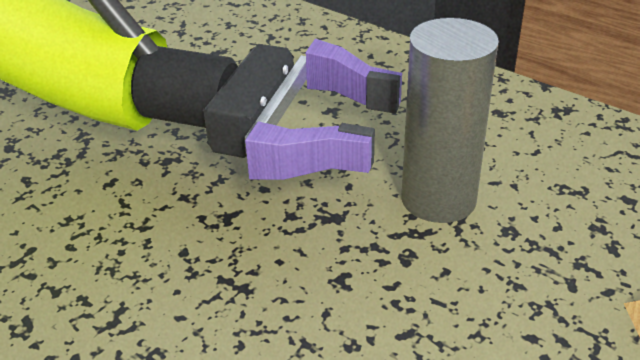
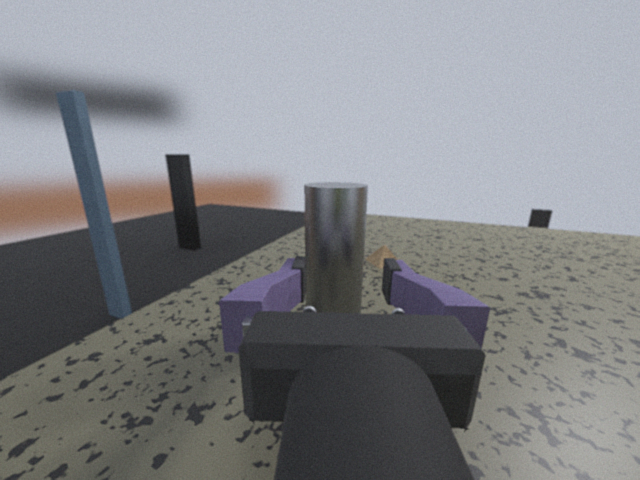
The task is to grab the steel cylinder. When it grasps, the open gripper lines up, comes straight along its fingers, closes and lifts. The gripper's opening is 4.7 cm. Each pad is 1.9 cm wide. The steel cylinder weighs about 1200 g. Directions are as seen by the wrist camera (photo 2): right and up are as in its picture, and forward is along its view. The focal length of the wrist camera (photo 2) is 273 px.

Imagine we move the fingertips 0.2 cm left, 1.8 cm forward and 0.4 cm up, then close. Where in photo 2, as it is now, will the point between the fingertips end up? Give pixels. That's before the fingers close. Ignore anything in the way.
(338, 264)

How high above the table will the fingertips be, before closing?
5.0 cm

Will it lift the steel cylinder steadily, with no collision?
No
